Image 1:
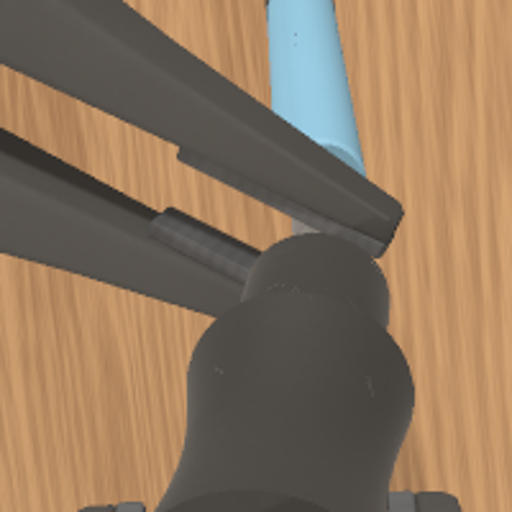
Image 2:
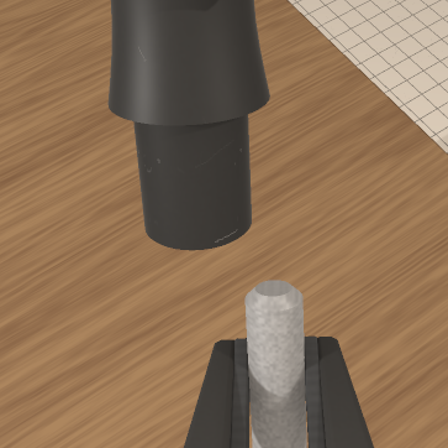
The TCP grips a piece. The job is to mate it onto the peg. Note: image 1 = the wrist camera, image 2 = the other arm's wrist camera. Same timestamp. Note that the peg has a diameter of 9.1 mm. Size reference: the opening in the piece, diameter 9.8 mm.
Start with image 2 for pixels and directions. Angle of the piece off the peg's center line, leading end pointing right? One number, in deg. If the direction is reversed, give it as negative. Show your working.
Leading end at (198,224)
20 mm back along its center line: (189,86)
If it were straight, that would be at (189,81)
The difference has a component of 0.9 px right
At about 7.69 px/mm, that's 0.9 / 7.69 = 0.1 mm
Its tail end leans asin(0.1 / 20) = 0° that way
=> 0
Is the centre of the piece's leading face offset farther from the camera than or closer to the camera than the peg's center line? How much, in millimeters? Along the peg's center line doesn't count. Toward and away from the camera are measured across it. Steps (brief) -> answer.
Image 2: leading end at (198,224), peg at (273,287)
Image 1: leading end at (317,297), peg at (338,327)
Let g be the gap along the axis, d the offset away from image 2's camera, and s the offset to the right in image 2
s ≈ -10.5 mm
In image 2 it looks 9.2 mm out along the axis: 0.9 g + 0.43 d + 0.02 s = 9.2
In image 1 it looks -1.8 mm across the axis (right is positive): 0.92 d - 0.4 s = -1.8
Solving: g = 13.6 mm, d = -6.5 mm
=> closer, 6.5 mm
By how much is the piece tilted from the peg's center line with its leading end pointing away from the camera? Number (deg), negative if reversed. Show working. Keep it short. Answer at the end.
If it were straight, the piece would be seen about 70° from end-on
It's seen about 62° from end-on
Its tail end leans 70 - 62 = 8° closer to the camera, so its leading end points farther from the camera
=> 8
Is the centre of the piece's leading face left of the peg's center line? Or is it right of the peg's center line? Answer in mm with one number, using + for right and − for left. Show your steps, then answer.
Leading end at (198,224), peg at (273,287)
Gap along the axis ≈ 13.6 mm
Pushed straight on, it lands at (204,312)
Its miss has a component of 69.8 px left
Scale that way ≈ 6.65 px/mm
Offset = 69.8 / 6.65 = 10.5 mm
=> -10.5
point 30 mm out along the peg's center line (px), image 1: (358,492)
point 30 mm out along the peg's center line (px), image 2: (266,96)
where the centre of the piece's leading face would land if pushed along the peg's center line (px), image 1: (311,235)
